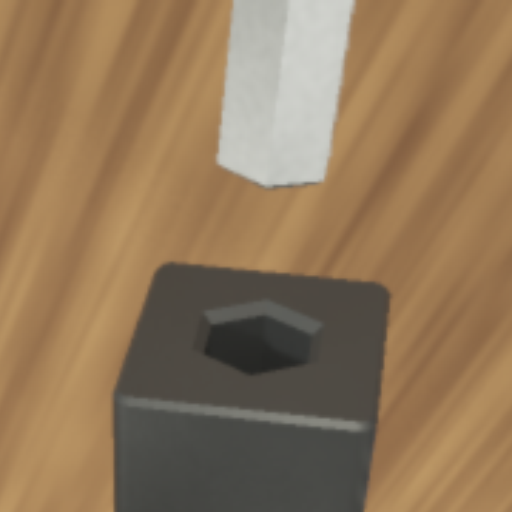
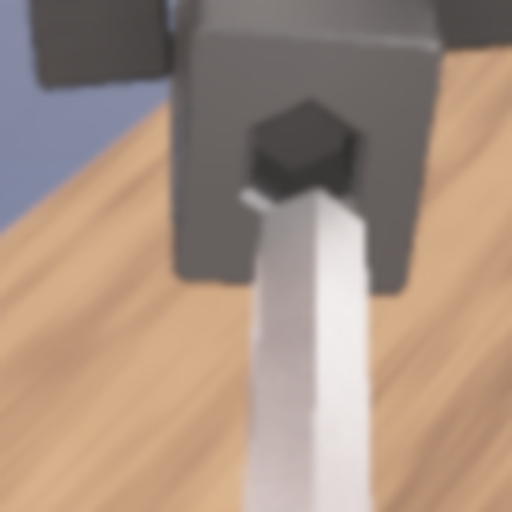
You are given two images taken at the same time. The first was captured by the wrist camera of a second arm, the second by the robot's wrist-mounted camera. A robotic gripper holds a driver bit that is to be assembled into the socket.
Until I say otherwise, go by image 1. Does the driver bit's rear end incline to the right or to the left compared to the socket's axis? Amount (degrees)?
right, 3.1°

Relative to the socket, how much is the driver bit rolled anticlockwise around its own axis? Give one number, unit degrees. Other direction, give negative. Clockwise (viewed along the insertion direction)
-1.9

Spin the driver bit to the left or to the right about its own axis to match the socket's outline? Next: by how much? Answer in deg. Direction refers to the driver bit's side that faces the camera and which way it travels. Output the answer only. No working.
right, 1.9°
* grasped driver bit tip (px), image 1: (274, 165)
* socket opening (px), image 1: (259, 336)
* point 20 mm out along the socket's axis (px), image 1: (282, 16)
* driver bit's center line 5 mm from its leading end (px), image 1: (285, 81)
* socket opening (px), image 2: (303, 167)
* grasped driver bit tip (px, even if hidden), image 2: (309, 241)
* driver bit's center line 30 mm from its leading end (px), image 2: (305, 473)
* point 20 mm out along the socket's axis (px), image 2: (318, 300)
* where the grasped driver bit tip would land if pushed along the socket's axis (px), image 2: (301, 168)
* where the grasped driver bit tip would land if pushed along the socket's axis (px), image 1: (261, 335)

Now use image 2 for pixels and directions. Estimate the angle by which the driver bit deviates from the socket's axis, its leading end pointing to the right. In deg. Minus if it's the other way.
3.0

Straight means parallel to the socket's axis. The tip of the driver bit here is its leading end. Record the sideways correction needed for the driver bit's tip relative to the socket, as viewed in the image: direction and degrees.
Left, 3.0°
